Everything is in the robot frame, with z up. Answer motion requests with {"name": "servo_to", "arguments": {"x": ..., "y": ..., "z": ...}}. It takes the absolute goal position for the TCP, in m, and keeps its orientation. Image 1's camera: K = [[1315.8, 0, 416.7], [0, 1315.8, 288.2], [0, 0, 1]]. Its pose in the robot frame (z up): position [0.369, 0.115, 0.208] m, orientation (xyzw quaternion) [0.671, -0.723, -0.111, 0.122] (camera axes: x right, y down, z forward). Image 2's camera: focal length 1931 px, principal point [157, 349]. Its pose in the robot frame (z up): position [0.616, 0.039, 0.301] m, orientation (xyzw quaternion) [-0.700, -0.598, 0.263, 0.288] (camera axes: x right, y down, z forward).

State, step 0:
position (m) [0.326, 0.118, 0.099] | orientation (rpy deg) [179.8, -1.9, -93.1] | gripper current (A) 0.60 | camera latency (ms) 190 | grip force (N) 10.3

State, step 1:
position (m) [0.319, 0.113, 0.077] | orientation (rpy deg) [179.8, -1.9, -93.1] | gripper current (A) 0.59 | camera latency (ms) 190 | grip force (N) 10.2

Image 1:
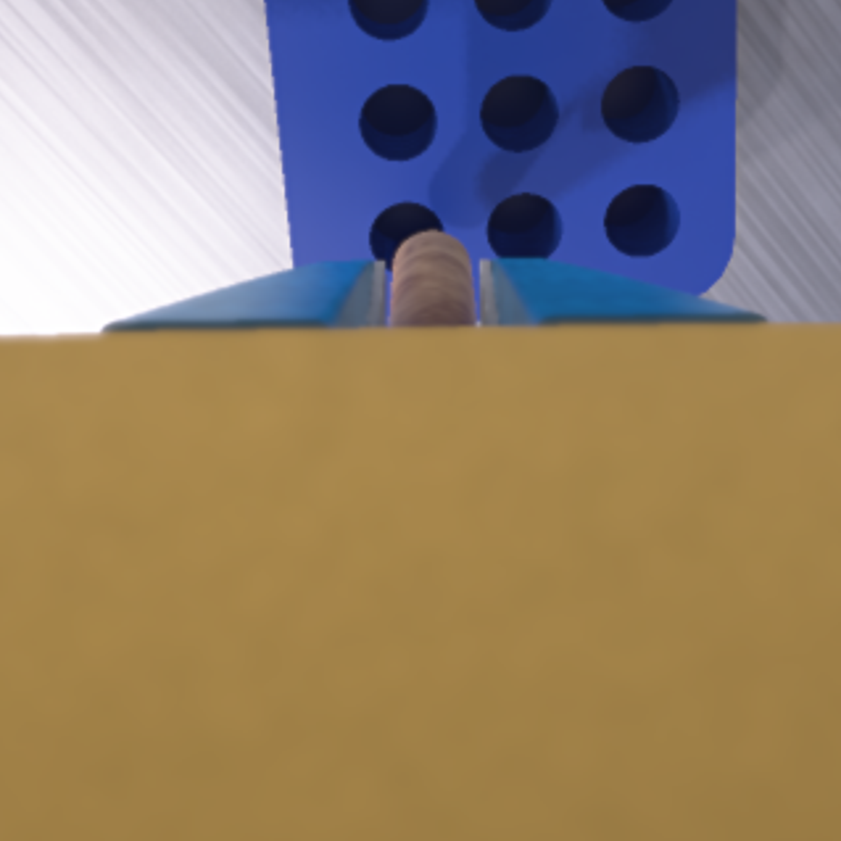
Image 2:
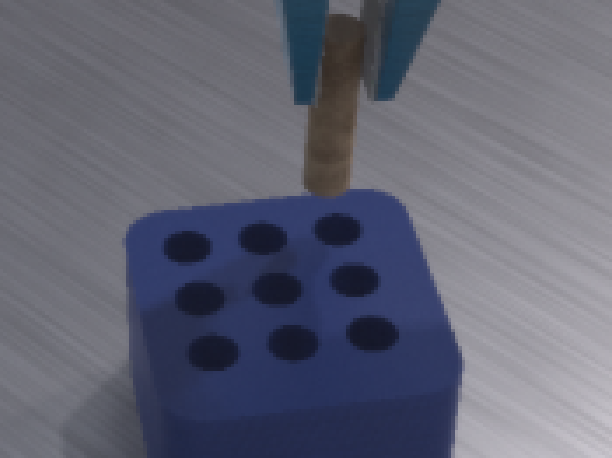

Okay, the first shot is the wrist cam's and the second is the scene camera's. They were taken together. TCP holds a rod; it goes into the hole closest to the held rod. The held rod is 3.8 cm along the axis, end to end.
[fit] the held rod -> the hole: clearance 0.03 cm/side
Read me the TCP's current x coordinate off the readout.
0.319

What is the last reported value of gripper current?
0.59 A

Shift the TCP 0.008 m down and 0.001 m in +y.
{"name": "servo_to", "arguments": {"x": 0.319, "y": 0.114, "z": 0.069}}

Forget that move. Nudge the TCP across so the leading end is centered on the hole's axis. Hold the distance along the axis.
{"name": "servo_to", "arguments": {"x": 0.319, "y": 0.116, "z": 0.077}}

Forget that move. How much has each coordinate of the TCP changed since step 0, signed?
[-0.007, -0.005, -0.022]
